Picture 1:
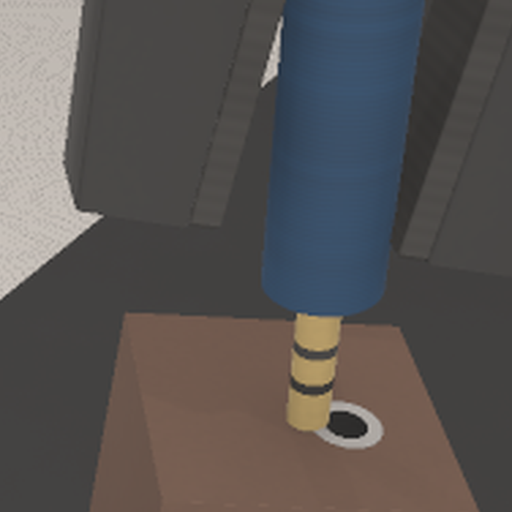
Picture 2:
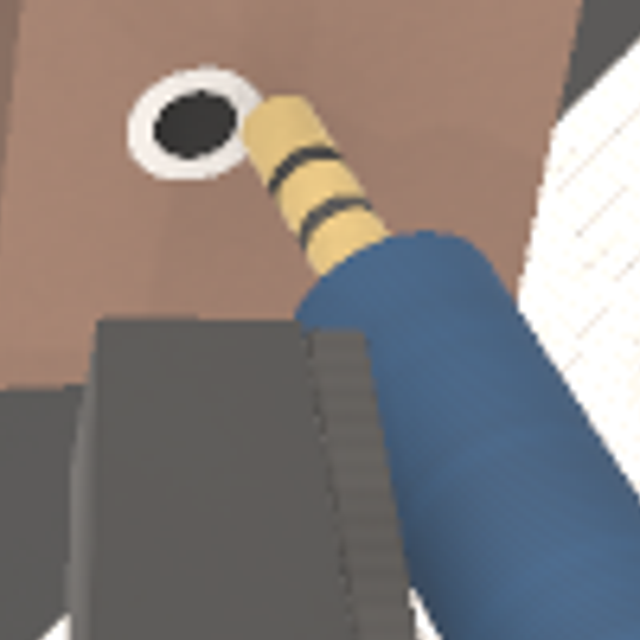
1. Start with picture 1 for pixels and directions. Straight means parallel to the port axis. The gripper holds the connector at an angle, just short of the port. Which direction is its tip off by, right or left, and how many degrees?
Right, 7 degrees
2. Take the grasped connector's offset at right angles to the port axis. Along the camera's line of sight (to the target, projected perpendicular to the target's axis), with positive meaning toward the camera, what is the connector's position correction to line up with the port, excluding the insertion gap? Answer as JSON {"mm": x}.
{"mm": -1.6}
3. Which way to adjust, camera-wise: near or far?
Far.
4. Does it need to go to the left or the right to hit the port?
right
